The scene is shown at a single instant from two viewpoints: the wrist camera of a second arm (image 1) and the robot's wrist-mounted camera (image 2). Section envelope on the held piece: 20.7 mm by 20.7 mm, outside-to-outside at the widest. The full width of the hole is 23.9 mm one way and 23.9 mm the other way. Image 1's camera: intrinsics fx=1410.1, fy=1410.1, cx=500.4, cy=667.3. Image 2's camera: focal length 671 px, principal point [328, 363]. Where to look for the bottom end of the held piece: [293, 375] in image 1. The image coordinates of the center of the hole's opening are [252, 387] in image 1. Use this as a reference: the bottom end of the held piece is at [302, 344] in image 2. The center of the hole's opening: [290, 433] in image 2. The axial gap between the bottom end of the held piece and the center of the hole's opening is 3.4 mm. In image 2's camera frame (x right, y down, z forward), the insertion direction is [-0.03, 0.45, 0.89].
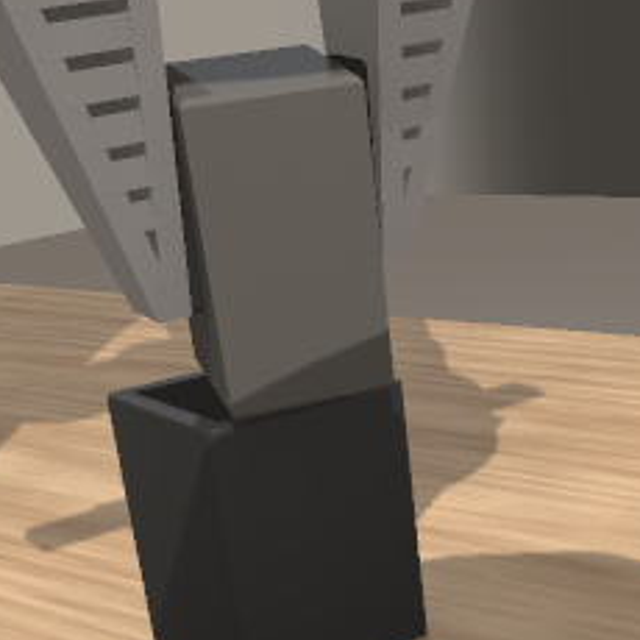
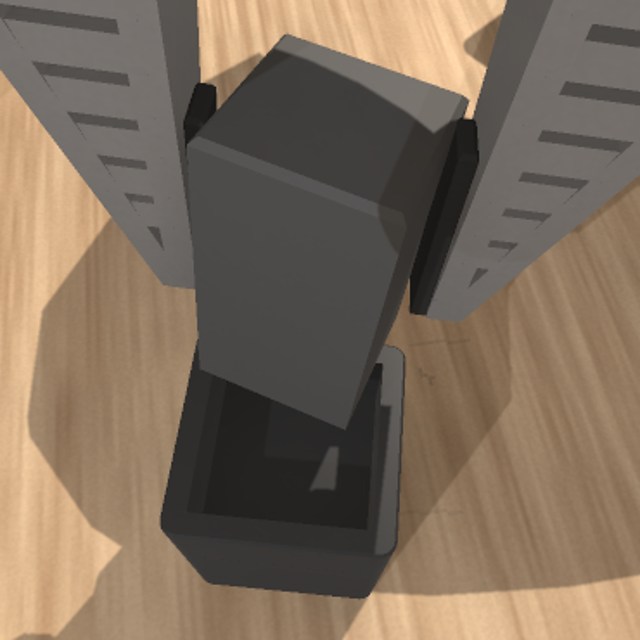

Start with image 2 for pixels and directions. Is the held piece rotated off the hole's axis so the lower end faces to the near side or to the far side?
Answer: Near side
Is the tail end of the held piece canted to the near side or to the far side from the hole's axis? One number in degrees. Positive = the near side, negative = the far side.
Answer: -7
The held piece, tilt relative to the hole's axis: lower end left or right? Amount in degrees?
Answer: 6° left
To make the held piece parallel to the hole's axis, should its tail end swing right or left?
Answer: Left
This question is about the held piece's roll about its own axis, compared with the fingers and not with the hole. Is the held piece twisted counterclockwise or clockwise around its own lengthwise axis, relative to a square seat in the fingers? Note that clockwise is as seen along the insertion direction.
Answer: Clockwise
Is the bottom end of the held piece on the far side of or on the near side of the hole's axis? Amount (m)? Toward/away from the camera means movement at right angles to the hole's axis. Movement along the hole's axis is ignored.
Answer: 0.012 m to the far side
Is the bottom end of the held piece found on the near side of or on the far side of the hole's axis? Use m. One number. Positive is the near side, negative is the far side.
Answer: -0.012
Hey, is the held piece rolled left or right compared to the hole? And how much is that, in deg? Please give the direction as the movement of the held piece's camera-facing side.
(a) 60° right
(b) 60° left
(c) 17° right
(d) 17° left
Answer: d
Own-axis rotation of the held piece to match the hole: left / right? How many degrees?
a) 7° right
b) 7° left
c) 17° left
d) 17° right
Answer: d
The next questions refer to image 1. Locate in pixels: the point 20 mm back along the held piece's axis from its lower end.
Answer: [270, 220]
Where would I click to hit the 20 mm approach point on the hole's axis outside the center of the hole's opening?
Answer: [229, 235]
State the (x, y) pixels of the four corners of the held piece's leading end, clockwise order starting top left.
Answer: [203, 364], [341, 336], [387, 387], [238, 419]
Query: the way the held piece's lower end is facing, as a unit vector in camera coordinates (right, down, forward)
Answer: [0.05, 0.82, 0.57]
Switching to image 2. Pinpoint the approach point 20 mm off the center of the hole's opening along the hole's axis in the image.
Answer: [285, 367]
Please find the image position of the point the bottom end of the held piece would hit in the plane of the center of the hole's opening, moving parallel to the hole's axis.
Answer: [302, 355]
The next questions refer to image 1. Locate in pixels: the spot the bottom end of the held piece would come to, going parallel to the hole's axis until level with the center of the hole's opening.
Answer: [296, 401]
